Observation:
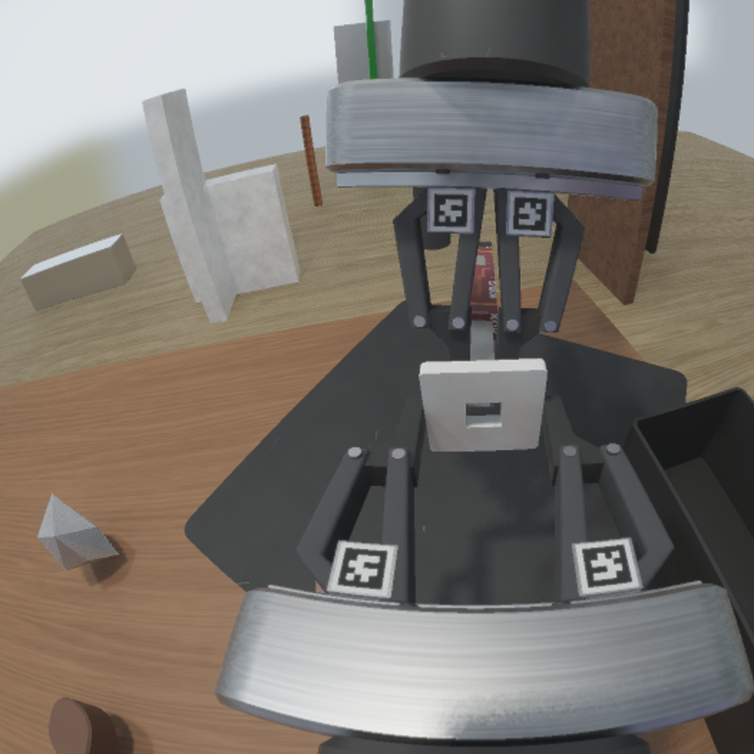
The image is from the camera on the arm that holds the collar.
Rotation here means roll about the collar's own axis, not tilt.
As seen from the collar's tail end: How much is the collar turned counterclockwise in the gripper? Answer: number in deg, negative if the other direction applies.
0

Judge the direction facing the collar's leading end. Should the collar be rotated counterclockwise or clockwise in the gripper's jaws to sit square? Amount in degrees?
0°
